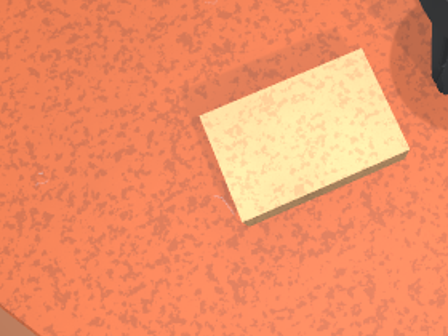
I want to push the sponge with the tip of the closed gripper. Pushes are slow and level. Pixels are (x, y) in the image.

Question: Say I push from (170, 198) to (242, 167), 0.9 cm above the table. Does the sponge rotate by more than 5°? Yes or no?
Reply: No
